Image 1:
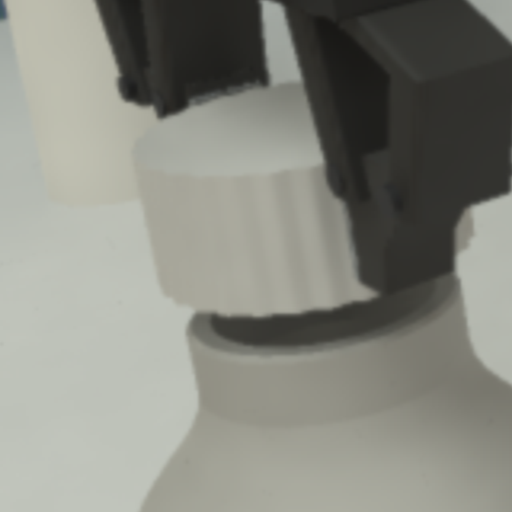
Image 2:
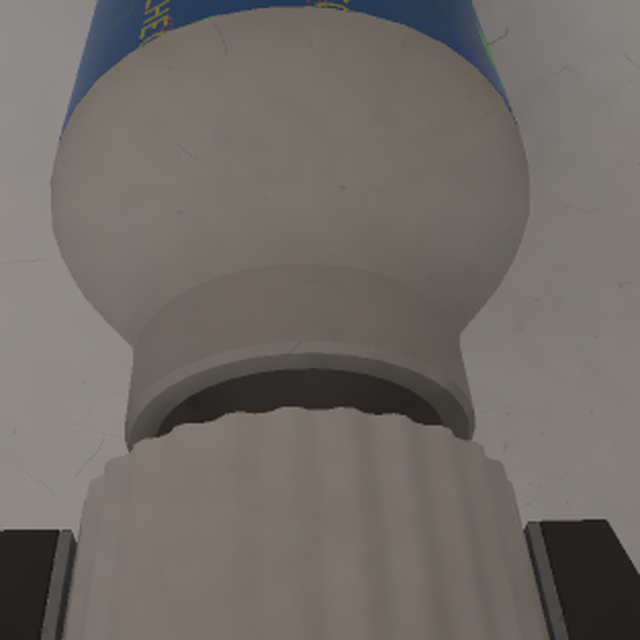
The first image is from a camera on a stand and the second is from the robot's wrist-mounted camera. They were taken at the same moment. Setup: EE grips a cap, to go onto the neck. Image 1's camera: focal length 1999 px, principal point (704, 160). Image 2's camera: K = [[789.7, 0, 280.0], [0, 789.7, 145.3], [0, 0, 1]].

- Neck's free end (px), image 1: (324, 300)
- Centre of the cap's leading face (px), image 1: (318, 252)
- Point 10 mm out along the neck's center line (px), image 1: (313, 241)
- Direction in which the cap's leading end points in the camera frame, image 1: [0.11, 0.94, 0.32]
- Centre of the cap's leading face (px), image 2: (298, 514)
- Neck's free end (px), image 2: (300, 446)
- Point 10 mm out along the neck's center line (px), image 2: (303, 530)
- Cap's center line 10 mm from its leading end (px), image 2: (302, 610)
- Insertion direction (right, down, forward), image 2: [-0.02, -0.68, 0.74]
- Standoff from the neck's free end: 8 mm
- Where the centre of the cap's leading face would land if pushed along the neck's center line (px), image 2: (296, 448)
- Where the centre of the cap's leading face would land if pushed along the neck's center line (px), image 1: (327, 300)
